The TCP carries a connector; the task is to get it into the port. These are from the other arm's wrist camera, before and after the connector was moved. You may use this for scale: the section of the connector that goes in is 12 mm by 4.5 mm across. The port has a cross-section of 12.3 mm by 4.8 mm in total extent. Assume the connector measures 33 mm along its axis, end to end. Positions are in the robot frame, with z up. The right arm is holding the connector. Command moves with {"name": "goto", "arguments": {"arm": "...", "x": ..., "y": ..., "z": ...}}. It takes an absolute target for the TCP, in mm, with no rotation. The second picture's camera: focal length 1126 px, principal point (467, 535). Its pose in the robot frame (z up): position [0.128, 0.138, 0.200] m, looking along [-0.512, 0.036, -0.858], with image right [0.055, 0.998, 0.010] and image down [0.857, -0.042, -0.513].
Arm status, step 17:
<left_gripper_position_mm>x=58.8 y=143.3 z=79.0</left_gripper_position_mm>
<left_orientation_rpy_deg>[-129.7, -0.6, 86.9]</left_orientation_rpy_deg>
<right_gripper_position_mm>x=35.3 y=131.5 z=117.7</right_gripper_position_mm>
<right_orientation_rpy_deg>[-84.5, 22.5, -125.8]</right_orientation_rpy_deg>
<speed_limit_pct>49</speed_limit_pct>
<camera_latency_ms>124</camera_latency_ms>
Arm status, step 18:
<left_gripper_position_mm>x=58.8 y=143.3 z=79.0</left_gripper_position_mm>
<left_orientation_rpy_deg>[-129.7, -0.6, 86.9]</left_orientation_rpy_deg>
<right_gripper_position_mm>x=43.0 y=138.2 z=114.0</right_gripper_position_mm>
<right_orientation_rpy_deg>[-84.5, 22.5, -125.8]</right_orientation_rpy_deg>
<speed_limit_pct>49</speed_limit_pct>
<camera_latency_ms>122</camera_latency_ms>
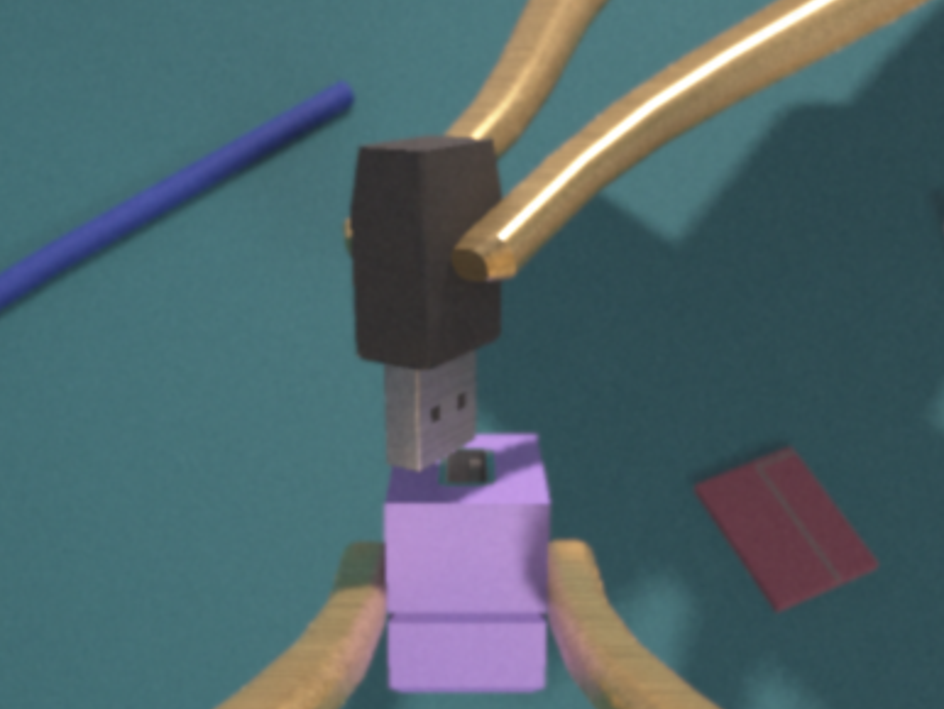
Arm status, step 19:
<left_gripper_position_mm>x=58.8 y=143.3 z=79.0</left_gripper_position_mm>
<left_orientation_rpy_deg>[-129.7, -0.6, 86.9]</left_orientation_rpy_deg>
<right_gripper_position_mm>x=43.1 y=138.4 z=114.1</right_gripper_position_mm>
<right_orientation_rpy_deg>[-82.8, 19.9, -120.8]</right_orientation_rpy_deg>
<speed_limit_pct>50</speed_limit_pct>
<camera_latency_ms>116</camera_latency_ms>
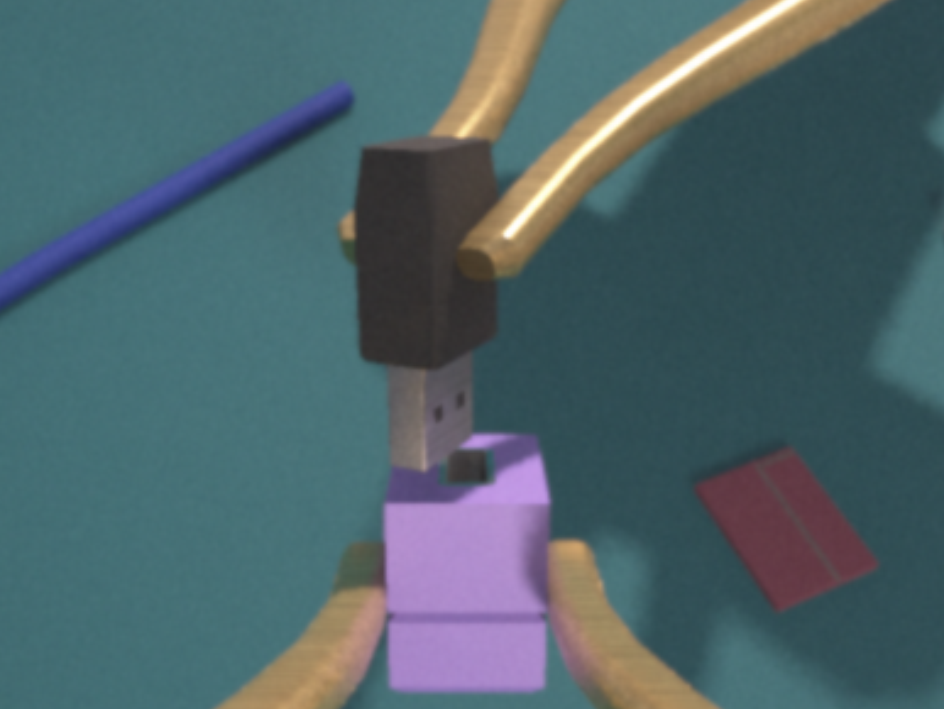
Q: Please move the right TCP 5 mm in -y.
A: {"name": "goto", "arguments": {"arm": "right", "x": 43.1, "y": 133.4, "z": 114.1}}
